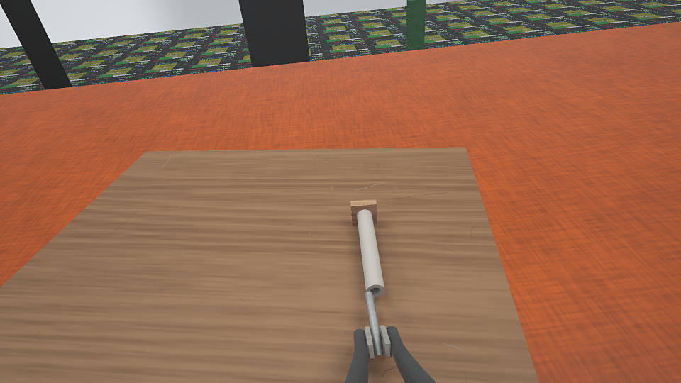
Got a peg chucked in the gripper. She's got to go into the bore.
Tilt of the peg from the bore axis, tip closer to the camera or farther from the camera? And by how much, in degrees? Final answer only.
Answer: 5 degrees farther
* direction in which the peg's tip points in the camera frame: [-0.06, -0.48, 0.87]
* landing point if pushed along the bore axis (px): (368, 290)
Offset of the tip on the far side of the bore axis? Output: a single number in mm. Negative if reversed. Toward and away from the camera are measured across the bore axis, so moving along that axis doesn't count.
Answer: -1
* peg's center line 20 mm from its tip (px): (375, 330)
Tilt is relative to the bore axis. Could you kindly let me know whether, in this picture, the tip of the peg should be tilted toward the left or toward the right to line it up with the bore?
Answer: The tip should be tilted toward the right.
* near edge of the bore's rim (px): (375, 287)
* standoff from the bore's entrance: 2 mm
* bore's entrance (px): (375, 291)
